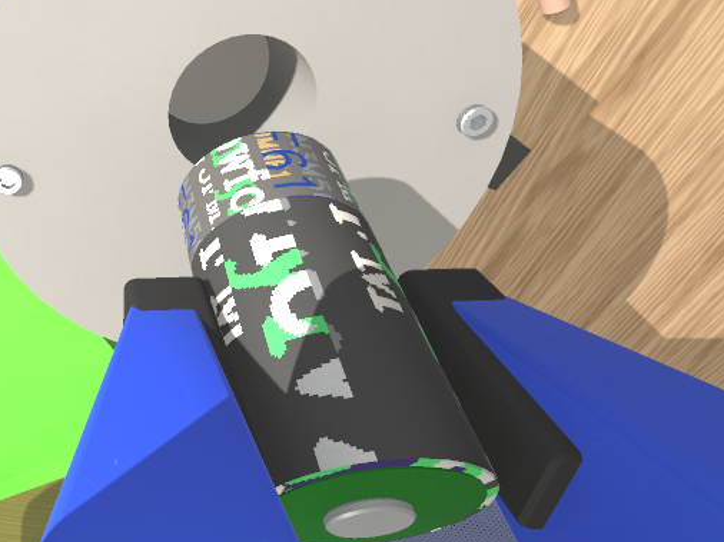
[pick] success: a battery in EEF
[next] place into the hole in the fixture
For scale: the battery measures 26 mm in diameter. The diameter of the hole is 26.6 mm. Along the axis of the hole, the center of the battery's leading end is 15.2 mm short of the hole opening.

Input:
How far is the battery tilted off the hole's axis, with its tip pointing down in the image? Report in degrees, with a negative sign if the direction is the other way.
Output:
-17
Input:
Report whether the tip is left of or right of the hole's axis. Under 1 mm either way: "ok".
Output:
ok
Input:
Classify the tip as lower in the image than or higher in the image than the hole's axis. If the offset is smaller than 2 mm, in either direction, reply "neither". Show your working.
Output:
Tip at (256, 192), hole at (242, 109)
Gap along the axis ≈ 15.2 mm
Pushed straight in, it lands at (233, 155)
Its miss has a component of 47.2 px down in the image
Scale that way ≈ 5.17 px/mm
Offset = 47.2 / 5.17 = 9.1 mm
So: lower
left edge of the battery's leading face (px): (178, 193)
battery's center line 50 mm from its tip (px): (366, 512)
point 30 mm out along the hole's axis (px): (299, 181)
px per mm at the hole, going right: 5.5
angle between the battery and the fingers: 16°
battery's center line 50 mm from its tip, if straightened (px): (408, 434)
